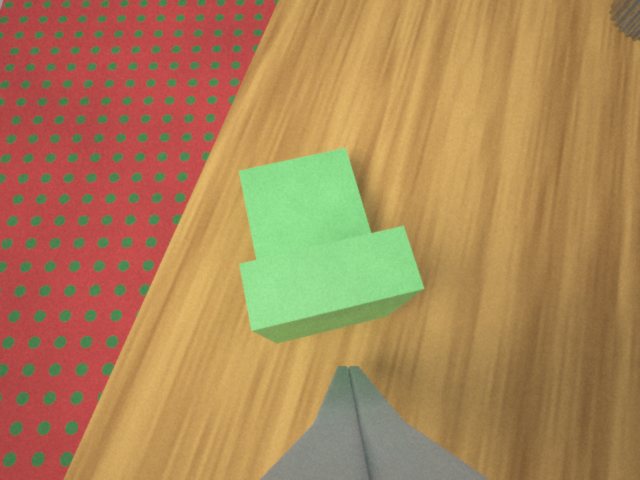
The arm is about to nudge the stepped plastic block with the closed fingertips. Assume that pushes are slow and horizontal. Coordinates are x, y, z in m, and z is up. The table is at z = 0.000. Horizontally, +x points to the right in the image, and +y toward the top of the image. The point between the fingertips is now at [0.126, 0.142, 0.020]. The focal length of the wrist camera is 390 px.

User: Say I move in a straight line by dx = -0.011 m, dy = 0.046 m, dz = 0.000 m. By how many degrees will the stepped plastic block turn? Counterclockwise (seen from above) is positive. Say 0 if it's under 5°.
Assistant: 0
